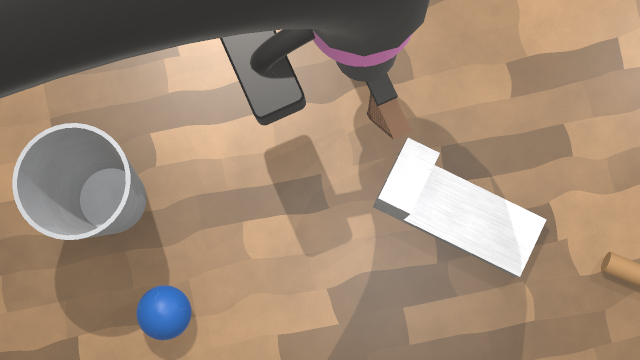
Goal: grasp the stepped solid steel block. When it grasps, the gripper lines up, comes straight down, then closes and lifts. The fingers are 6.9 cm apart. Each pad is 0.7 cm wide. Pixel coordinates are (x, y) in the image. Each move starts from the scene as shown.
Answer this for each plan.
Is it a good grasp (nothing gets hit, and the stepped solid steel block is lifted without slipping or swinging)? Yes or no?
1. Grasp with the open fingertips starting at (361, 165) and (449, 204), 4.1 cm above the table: Yes
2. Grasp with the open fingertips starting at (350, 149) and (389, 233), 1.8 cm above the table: No
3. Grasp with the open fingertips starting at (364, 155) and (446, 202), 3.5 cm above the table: Yes
